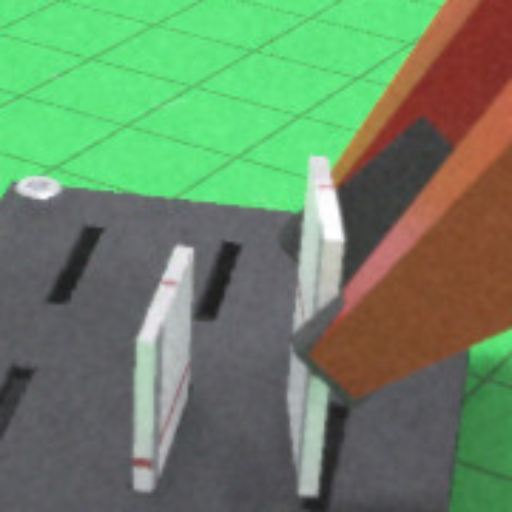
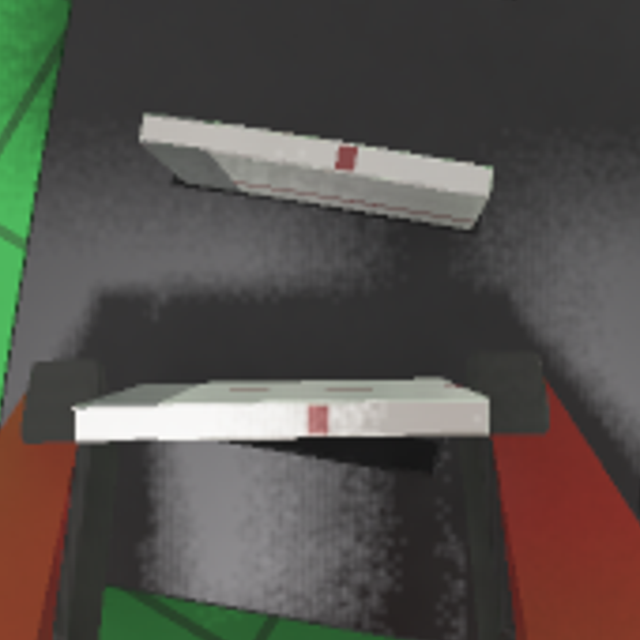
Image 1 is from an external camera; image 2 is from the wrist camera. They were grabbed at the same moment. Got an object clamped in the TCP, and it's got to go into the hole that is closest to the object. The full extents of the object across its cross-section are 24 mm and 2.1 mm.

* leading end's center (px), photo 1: x=301, y=445
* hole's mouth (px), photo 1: x=326, y=454
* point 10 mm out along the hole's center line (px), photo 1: x=332, y=381
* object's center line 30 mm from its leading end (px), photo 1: x=324, y=211
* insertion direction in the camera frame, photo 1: [-0.06, 0.83, 0.55]
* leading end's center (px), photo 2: x=292, y=394
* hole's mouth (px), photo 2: x=286, y=431
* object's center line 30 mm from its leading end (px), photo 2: x=281, y=417
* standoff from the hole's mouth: 0.8 mm
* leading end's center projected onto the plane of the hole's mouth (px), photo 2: x=292, y=394
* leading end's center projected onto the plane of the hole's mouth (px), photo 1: x=301, y=451
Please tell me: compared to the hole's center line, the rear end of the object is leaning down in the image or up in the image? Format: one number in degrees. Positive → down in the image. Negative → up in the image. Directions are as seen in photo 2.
1
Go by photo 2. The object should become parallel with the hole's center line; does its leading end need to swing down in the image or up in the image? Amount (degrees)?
down, 1 degree
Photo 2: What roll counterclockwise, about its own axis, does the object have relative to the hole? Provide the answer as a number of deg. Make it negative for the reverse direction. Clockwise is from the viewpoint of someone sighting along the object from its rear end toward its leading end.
11
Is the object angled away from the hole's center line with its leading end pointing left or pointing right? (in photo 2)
left
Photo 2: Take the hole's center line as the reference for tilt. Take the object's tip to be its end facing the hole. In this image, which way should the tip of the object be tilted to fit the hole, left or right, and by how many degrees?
Right, 3 degrees
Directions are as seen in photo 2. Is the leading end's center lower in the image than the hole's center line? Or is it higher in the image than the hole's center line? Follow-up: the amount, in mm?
higher, 3.1 mm
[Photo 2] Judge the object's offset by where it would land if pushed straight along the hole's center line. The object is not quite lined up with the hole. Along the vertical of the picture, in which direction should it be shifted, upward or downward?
Downward
